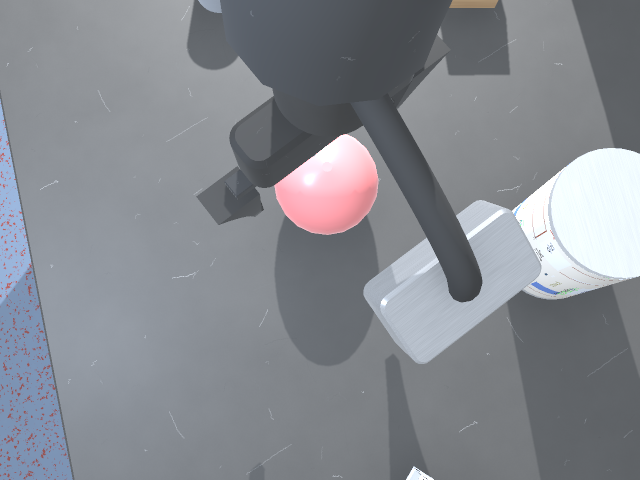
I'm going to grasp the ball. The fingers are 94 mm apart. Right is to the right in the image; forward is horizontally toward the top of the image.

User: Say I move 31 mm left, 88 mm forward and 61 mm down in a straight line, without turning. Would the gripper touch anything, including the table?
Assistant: No
